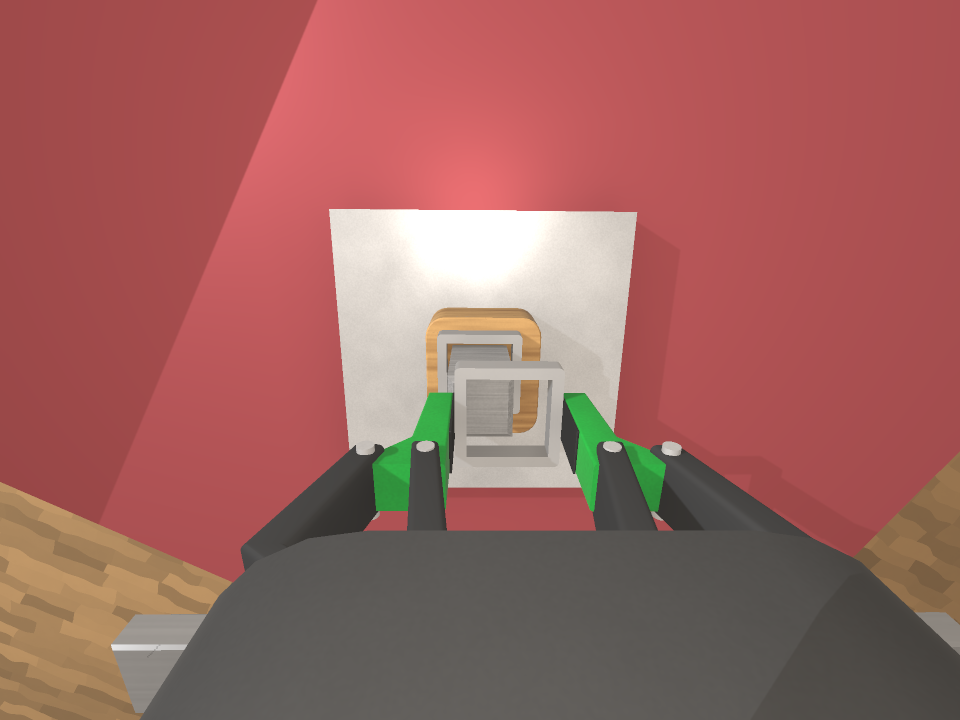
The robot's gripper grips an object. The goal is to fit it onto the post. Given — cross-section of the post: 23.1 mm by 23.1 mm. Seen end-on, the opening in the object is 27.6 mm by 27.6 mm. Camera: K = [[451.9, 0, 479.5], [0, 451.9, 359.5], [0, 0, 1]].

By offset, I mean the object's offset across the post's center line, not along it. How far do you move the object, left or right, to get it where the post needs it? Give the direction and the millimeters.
9.0 mm left
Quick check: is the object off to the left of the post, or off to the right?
It's off to the right.
